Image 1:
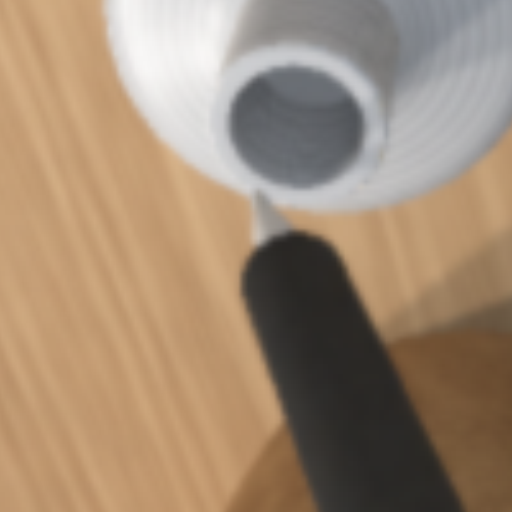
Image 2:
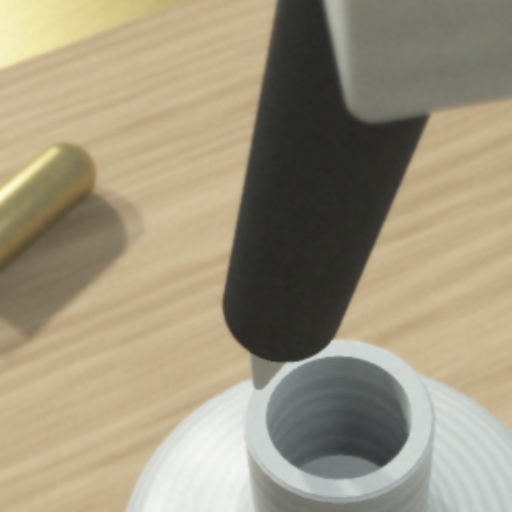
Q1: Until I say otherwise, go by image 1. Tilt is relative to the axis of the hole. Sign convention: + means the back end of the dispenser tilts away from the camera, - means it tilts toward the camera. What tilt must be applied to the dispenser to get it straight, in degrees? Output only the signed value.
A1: +10.1

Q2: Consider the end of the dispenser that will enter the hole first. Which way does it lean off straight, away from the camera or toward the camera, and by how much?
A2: Away from the camera, 10.1°

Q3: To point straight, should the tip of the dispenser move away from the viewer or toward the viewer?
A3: toward

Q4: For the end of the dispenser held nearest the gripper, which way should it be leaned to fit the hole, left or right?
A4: left

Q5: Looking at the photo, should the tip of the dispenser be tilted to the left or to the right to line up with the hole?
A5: To the right.

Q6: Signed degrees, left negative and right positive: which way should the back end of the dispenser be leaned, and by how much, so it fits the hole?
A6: -14.7°

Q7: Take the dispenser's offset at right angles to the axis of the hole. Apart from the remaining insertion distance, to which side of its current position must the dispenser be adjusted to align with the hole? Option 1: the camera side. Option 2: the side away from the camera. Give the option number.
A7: 1

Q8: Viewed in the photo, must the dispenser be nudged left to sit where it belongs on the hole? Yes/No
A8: No

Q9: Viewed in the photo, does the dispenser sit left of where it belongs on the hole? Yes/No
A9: Yes
